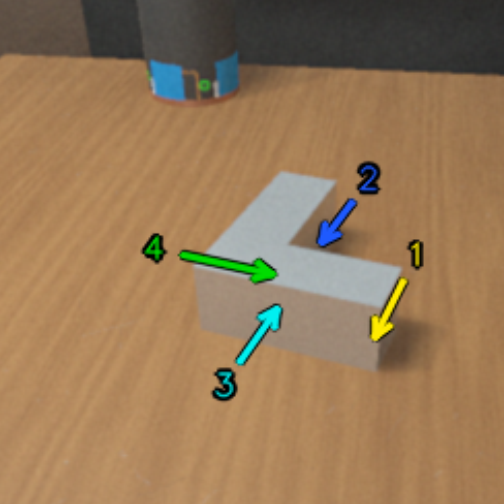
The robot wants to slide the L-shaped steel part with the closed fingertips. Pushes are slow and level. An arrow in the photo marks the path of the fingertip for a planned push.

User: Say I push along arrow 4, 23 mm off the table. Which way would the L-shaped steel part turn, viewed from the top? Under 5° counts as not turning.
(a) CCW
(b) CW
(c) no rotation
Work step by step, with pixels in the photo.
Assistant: The push goes from (182, 254) to (272, 274).
In the photo, it goes mostly right.
The center of mass is at (291, 269). Projected to the push's height, it's at (291, 257).
The push's line passes below the center of mass.
Pushing right, below the center of mass, turns it counterclockwise.
Answer: a
